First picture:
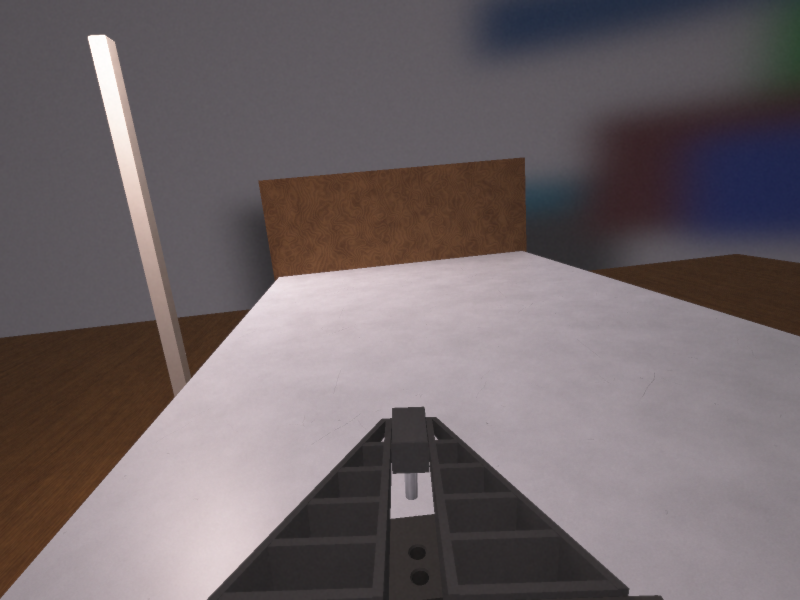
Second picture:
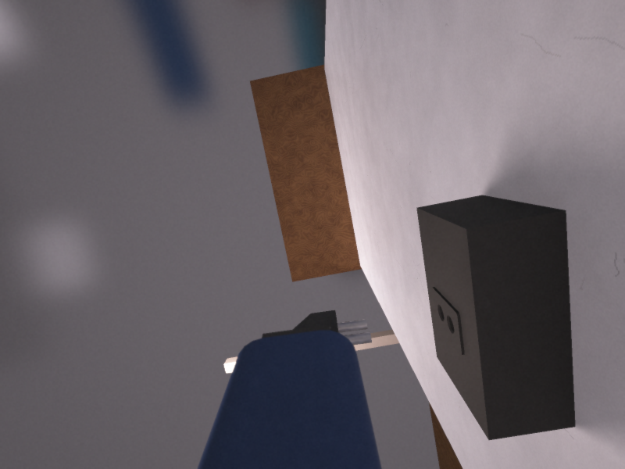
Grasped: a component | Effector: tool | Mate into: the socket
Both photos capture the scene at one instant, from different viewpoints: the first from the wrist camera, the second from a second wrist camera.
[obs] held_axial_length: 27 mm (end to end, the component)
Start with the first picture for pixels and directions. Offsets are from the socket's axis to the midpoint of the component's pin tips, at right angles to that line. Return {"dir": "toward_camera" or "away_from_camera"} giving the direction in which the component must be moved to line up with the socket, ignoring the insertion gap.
{"dir": "toward_camera"}

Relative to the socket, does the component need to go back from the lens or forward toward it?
Forward toward the lens, 1 mm.

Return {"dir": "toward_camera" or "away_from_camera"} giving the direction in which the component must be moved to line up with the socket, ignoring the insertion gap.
{"dir": "toward_camera"}

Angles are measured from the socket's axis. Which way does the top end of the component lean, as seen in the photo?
Right

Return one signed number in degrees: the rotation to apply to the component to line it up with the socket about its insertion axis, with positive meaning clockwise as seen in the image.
-3

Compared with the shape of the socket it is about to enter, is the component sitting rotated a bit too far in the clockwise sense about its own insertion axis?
Yes
